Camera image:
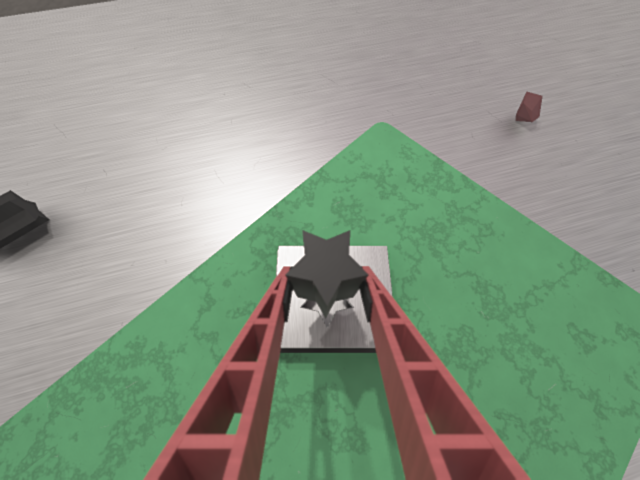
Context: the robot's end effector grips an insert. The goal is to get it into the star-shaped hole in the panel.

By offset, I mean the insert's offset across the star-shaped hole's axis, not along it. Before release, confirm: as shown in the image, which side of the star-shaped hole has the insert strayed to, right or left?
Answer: Left
